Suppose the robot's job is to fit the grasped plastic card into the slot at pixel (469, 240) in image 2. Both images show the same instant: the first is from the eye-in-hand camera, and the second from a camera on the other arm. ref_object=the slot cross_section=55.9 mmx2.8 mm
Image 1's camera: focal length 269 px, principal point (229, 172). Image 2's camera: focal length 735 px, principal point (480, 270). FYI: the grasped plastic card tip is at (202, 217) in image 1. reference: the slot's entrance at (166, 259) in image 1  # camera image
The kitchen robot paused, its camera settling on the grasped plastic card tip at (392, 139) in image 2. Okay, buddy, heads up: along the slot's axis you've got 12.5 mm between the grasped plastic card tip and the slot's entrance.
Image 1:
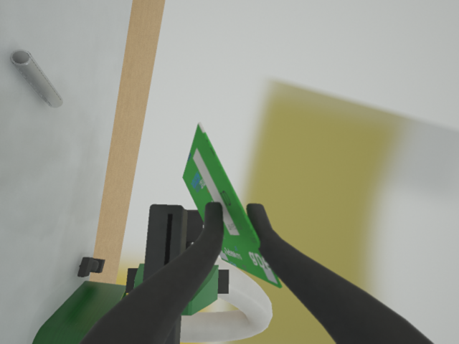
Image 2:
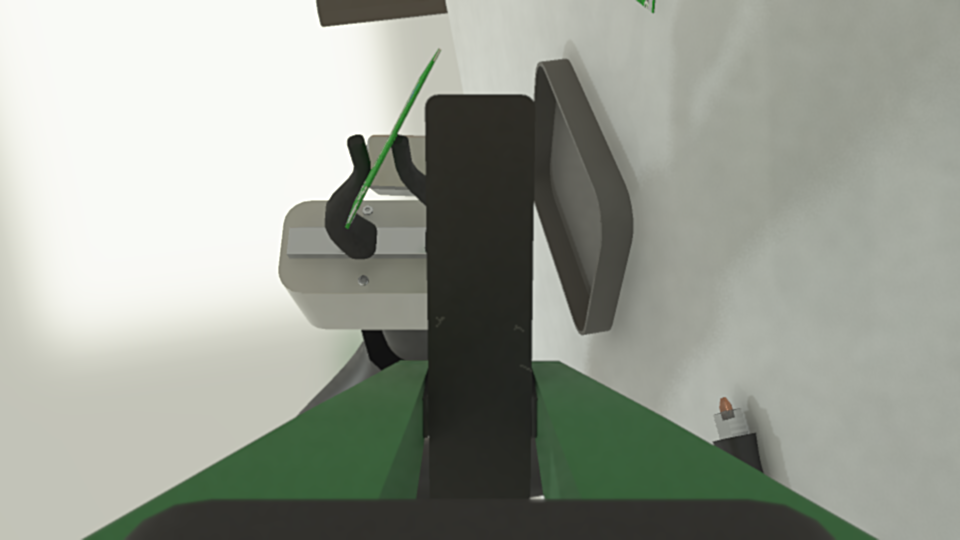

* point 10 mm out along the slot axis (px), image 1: (164, 261)
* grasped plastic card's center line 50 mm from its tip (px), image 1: (217, 211)
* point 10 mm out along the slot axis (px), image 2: (470, 235)
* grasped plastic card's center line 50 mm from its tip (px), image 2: (389, 140)
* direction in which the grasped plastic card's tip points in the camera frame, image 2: [0.14, 0.16, -0.98]
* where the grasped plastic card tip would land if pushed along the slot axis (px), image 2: (387, 139)
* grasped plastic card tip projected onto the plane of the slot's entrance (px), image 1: (202, 218)

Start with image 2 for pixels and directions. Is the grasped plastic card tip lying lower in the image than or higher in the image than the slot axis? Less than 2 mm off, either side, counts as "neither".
higher

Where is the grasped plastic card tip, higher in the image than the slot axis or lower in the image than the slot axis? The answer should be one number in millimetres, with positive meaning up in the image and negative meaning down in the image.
26

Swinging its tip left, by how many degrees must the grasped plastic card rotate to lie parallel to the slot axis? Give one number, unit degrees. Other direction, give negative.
8.1

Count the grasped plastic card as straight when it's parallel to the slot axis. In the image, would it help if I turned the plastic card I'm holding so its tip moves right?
No

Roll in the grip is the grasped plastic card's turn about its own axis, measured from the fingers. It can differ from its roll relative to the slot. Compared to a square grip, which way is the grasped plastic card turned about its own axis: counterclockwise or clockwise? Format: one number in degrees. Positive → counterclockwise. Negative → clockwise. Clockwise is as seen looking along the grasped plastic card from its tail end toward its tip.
28.6

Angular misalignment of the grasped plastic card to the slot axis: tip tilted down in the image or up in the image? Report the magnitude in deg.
up, 0.3°

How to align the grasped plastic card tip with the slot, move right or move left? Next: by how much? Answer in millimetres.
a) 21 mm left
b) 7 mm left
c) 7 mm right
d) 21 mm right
d

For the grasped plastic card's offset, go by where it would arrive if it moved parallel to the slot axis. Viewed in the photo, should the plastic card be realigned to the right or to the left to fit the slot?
Right

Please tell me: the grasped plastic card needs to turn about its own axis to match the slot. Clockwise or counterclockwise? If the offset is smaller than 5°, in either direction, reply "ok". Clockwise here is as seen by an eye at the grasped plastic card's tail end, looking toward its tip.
clockwise

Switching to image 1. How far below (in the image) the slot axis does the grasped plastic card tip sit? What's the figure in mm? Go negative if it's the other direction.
-25

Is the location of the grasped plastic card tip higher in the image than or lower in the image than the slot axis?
higher
